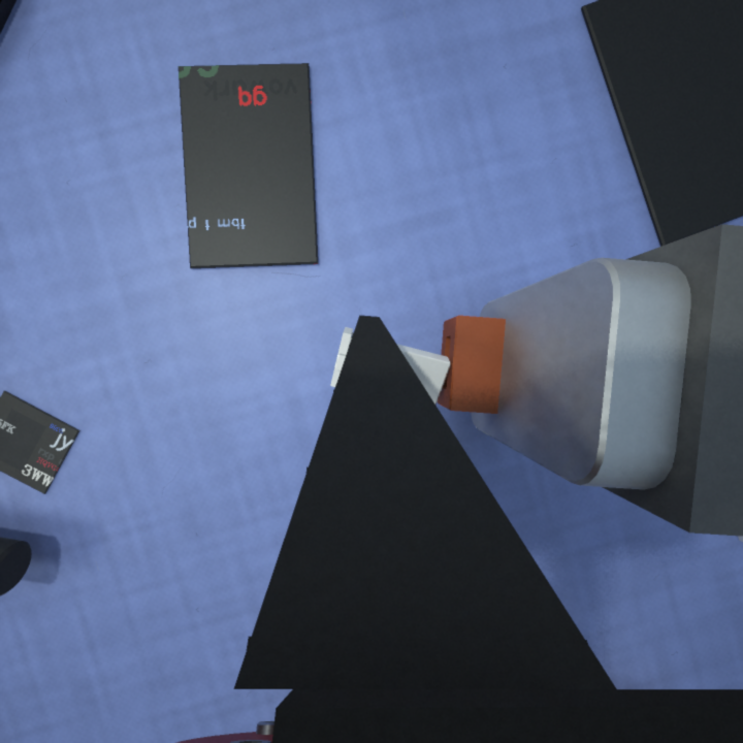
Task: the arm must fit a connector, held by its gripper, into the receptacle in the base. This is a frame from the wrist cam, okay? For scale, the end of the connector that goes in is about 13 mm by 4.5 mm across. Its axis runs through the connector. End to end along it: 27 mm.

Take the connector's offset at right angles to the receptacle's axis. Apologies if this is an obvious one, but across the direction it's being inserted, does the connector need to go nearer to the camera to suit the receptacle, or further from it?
further
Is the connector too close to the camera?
Yes.
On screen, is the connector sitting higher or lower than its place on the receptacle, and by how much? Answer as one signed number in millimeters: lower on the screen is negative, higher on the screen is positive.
-5.3 mm
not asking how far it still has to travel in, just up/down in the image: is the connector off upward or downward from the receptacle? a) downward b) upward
a
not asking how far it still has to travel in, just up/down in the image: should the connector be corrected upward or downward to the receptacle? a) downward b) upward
b
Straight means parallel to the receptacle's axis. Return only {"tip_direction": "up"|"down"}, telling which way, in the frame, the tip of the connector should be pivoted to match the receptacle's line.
{"tip_direction": "up"}
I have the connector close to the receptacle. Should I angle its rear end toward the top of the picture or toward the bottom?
Bottom
